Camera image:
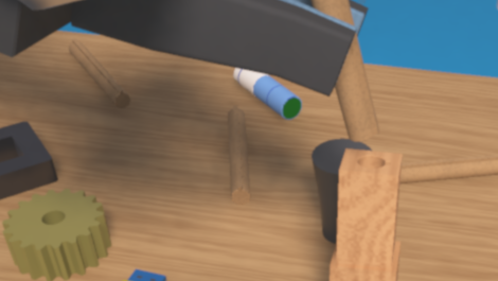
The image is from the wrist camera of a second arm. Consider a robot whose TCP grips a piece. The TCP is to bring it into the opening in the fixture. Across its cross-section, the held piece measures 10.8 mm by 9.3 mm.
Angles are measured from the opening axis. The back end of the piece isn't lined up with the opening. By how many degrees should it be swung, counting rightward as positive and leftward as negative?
+14°
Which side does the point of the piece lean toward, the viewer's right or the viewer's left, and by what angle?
The viewer's right, 14°
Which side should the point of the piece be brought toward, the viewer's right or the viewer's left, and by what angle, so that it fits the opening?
The viewer's left, 14°
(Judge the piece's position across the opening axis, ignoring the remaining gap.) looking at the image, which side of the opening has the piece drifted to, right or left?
left
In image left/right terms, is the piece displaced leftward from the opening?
Yes
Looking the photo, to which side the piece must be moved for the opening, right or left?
Right
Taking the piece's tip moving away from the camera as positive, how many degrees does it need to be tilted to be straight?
-11°
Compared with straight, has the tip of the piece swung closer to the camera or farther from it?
farther
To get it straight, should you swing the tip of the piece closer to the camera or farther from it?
closer
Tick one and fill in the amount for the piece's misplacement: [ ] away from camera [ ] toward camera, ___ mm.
Away from camera, 3 mm
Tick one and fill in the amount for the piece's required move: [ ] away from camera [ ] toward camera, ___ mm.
Toward camera, 3 mm
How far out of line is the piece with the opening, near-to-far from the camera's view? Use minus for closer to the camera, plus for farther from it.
+3 mm
